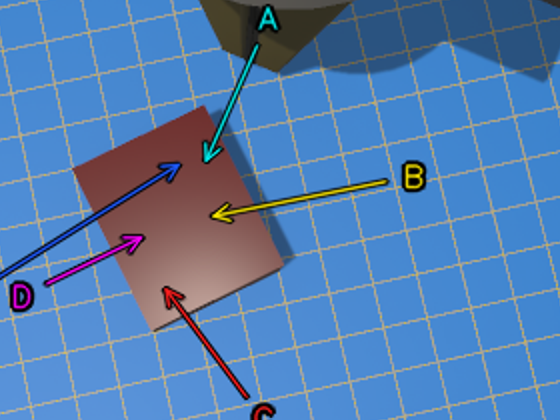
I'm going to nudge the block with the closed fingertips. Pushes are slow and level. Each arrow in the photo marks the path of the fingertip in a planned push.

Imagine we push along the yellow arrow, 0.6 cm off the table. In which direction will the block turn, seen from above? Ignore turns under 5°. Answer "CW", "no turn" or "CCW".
no turn
